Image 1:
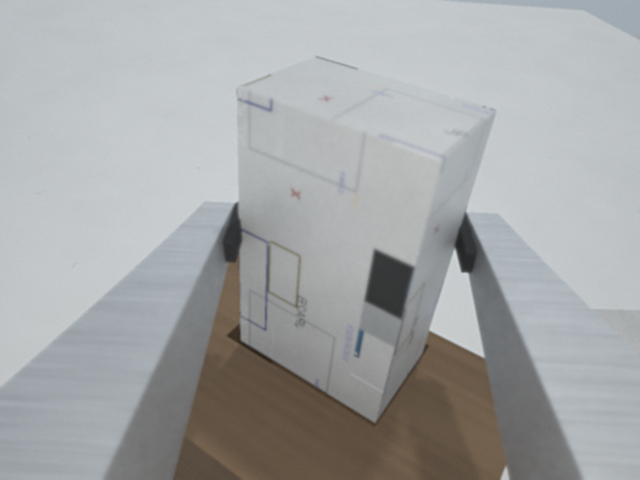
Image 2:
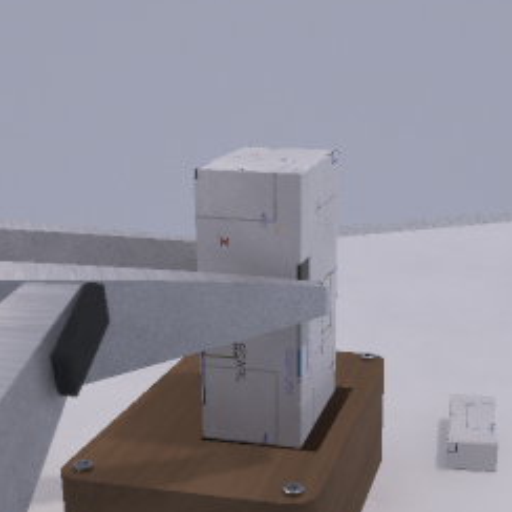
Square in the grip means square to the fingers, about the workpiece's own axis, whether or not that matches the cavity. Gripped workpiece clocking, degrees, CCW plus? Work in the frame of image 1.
-30.5°

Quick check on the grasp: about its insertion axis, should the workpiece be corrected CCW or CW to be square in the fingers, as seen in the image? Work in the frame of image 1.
CCW

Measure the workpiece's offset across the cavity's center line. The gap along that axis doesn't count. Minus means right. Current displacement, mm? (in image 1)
-1.1 mm

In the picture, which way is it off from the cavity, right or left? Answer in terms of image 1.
right

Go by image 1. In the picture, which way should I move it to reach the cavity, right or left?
left

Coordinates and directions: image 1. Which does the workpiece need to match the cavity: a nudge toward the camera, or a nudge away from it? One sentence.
It needs a nudge away from the camera.
